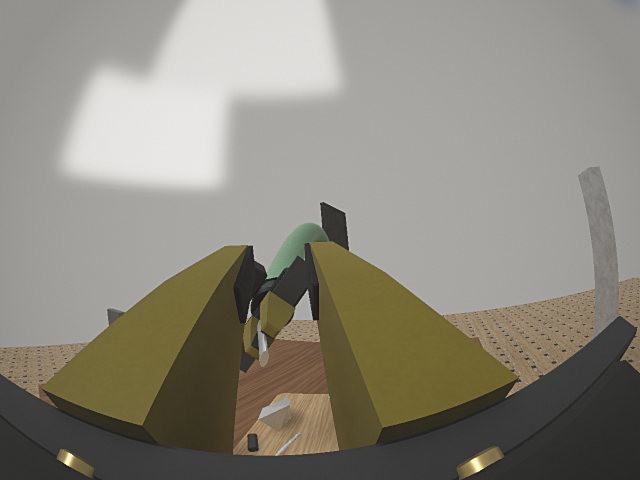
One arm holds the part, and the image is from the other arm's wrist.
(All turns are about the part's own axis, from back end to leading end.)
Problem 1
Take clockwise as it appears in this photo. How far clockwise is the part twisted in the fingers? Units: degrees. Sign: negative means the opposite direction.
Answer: -19
